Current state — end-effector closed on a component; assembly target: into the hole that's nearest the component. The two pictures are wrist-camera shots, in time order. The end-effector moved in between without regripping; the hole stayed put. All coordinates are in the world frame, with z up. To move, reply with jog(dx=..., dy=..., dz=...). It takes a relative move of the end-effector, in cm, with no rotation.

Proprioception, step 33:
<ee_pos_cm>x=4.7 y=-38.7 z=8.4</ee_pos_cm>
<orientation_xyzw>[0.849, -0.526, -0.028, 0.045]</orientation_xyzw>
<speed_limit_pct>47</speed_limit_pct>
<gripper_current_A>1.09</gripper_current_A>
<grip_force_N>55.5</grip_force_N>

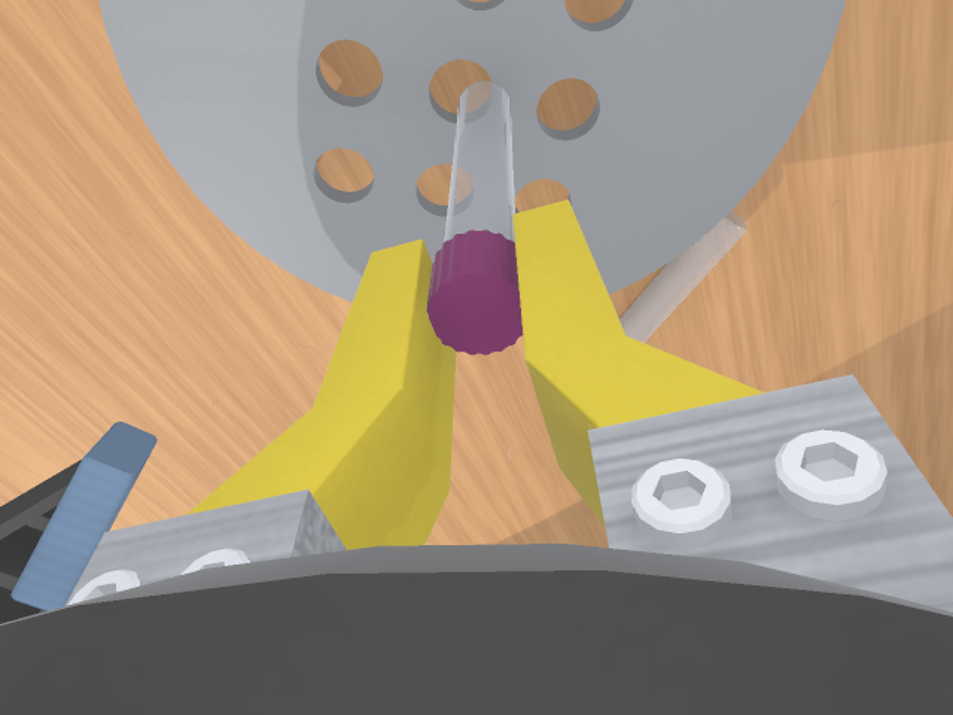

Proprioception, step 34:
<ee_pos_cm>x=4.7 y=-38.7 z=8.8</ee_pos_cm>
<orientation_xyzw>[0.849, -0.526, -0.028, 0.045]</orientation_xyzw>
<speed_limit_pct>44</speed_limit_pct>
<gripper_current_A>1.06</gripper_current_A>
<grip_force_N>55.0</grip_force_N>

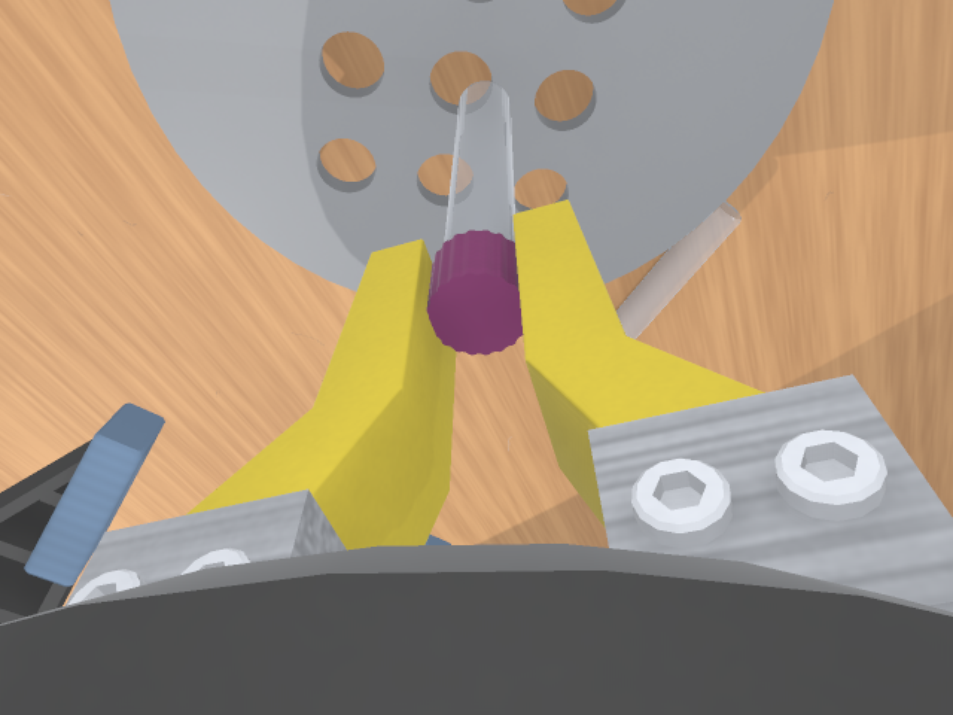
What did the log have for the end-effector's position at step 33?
x=4.7 y=-38.7 z=8.4
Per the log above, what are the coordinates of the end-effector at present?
x=4.7 y=-38.7 z=8.8
